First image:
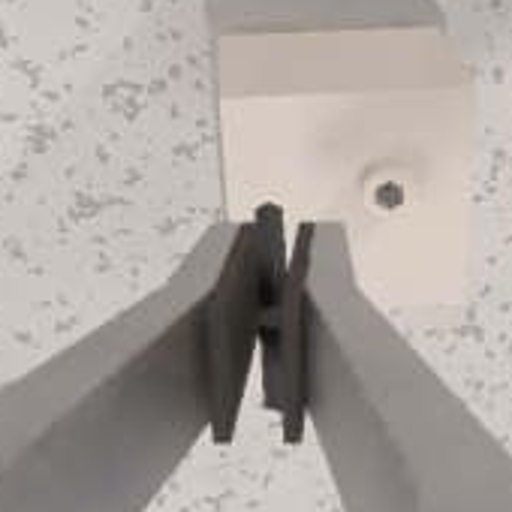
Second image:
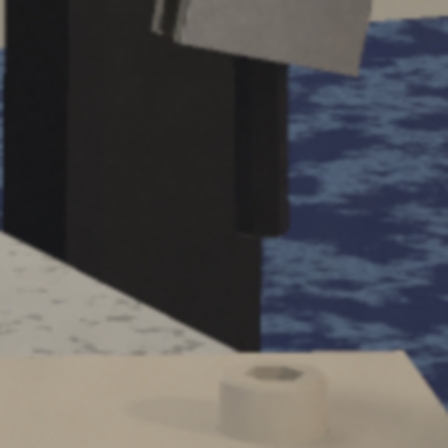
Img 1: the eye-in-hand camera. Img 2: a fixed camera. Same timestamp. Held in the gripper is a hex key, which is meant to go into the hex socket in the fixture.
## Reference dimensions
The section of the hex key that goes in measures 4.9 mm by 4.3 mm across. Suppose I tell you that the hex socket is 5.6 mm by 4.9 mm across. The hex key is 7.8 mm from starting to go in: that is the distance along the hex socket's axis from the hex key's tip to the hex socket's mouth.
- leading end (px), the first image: [268, 214]
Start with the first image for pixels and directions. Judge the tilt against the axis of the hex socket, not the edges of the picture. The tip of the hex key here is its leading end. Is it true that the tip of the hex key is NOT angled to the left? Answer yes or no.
yes
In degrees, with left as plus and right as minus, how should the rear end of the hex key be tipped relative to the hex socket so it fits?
-2°
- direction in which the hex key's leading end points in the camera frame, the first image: [-0.11, -0.51, 0.85]
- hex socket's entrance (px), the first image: [389, 196]
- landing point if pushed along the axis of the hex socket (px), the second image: [260, 316]
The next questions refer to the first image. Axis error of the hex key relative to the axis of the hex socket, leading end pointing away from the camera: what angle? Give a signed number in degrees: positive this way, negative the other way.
-1
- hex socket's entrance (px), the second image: [274, 373]
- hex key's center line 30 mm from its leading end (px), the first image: [275, 324]
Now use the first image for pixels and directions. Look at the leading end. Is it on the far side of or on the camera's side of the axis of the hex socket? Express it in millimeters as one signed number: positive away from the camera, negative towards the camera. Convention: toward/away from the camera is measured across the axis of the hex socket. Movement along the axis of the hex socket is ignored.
-5.7
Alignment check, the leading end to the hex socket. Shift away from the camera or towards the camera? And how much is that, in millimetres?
away, 5.7 mm
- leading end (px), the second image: [262, 234]
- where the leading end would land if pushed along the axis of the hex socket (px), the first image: [266, 192]
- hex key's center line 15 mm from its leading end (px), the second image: [261, 71]
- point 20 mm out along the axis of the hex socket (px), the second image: [279, 150]
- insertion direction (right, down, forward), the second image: [-0.04, 0.96, 0.26]
